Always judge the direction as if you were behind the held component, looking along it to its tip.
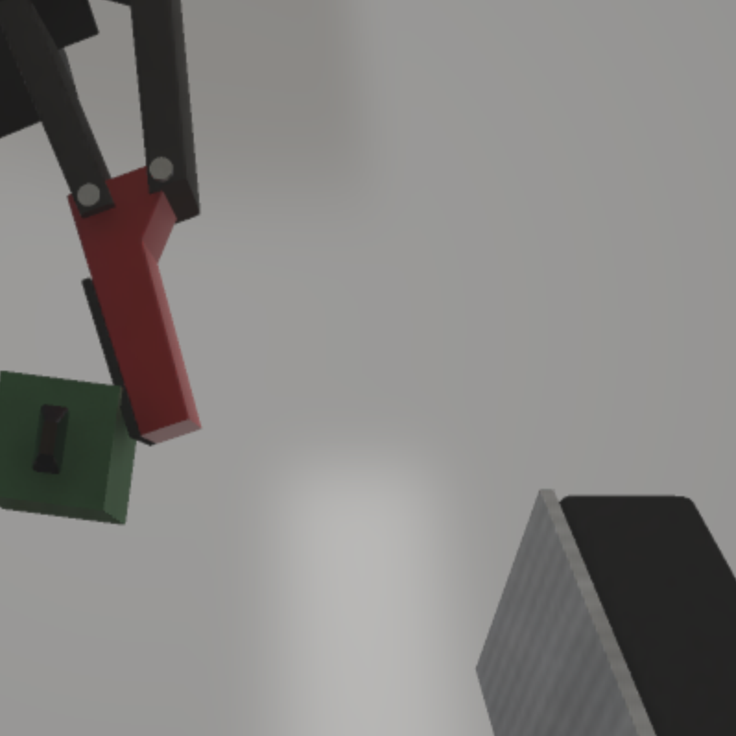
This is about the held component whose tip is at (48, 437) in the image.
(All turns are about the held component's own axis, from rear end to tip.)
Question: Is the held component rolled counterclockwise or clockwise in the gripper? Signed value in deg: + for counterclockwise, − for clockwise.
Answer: 26

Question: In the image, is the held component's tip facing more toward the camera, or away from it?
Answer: toward
